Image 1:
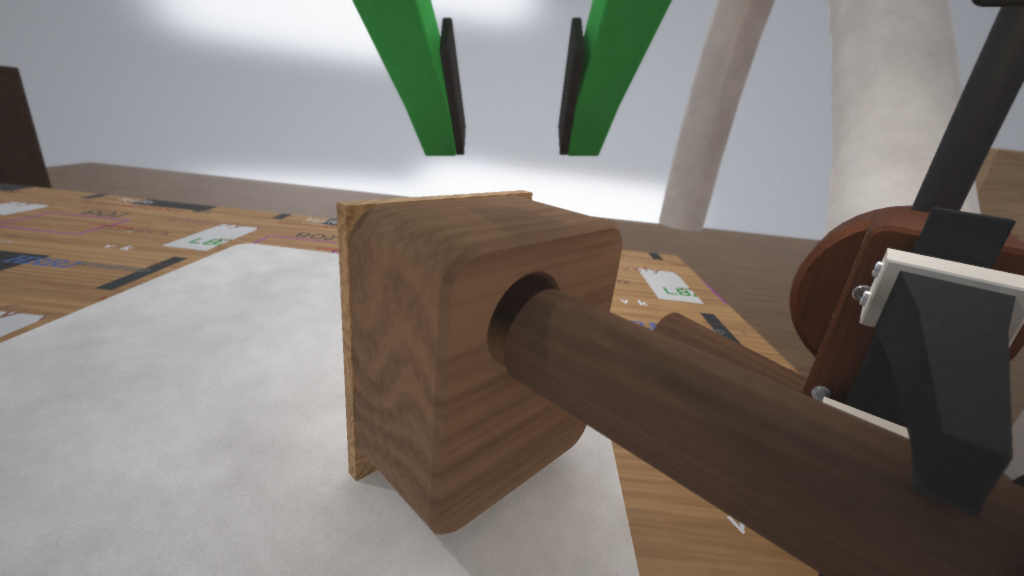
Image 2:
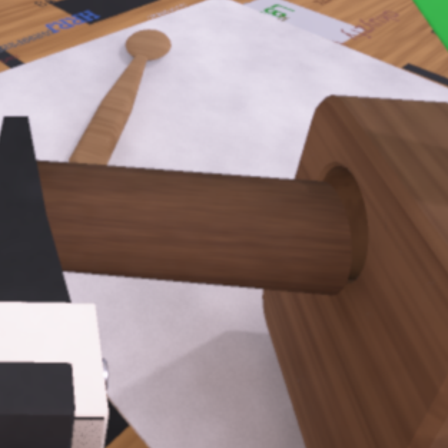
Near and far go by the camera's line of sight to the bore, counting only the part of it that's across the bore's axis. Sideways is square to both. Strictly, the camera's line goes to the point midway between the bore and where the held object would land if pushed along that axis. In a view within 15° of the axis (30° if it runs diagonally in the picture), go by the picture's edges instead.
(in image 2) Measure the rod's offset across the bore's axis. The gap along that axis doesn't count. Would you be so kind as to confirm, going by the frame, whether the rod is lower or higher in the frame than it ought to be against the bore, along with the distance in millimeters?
Lower, 3.9 mm
